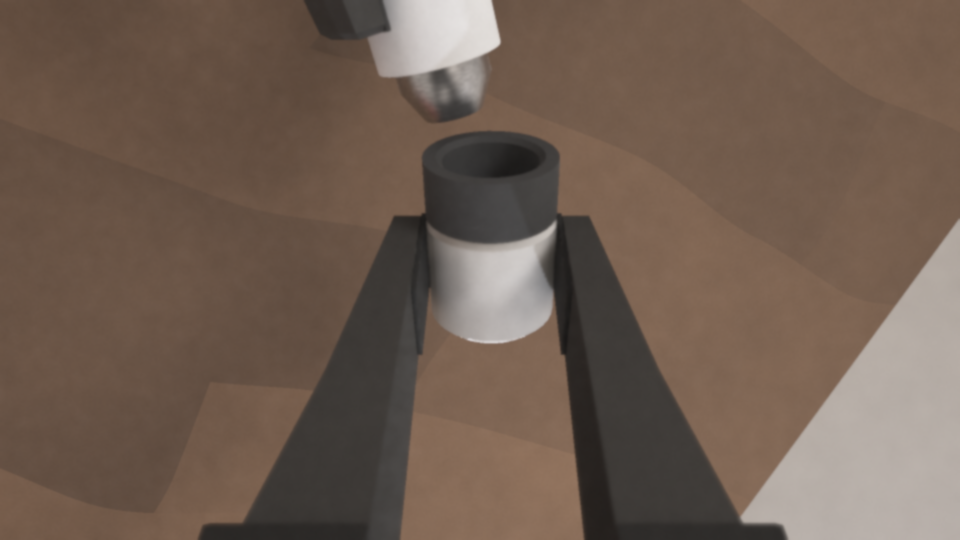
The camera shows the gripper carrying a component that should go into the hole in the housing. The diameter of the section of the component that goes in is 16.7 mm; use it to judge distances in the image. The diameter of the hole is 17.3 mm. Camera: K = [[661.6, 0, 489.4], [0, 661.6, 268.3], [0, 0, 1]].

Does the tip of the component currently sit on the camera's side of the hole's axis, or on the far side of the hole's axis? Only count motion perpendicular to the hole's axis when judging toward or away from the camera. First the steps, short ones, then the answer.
Leading end at x=454, y=112, hole at x=490, y=155
Gap along the axis ≈ 5.1 mm
Pushed straight in, it lands at x=455, y=139
Its miss has a component of 16.6 px away from the camera
Scale that way ≈ 2.09 px/mm
Offset = 16.6 / 2.09 = 7.9 mm
Final answer: far side

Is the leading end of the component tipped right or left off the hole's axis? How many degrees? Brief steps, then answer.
Leading end at x=454, y=112
10 mm back along its center line: x=439, y=56
If it were straight, that would be at x=451, y=56
The difference has a component of 13.0 px left
At about 5.79 px/mm, that's 13.0 / 5.79 = 2.2 mm
Its back end leans asin(2.2 / 10) = 13° that way, so its leading end points right
Final answer: 13° right

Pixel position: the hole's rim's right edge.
x=540, y=154

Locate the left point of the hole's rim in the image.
x=441, y=156

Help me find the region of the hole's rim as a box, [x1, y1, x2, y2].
[441, 137, 540, 175]

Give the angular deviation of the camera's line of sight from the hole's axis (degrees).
68

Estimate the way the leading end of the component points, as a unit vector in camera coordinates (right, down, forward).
[0.23, 0.86, 0.46]

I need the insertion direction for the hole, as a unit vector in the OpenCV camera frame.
[0.01, 0.85, 0.53]
